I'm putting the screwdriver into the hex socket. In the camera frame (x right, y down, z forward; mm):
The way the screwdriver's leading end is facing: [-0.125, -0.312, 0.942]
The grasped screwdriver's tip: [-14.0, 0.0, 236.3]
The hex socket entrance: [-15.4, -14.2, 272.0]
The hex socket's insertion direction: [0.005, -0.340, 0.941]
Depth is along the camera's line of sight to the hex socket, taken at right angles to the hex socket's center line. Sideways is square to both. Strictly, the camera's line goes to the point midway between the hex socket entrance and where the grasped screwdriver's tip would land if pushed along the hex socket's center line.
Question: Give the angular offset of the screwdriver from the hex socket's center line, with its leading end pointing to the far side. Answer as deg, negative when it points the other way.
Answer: 3

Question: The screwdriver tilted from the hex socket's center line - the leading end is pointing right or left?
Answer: left

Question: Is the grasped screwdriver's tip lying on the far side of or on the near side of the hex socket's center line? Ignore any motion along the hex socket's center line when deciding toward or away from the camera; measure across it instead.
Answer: far side

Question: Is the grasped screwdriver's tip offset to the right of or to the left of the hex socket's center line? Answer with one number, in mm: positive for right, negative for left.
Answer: 2
